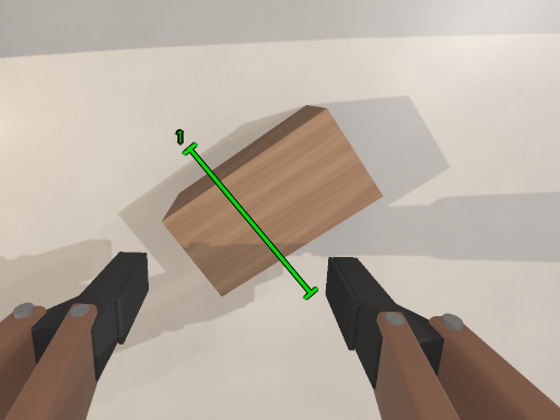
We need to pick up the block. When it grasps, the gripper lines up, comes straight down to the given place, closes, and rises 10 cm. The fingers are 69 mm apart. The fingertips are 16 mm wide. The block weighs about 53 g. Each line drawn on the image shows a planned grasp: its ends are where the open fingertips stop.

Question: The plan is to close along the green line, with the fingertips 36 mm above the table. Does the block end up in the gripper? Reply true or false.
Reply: false
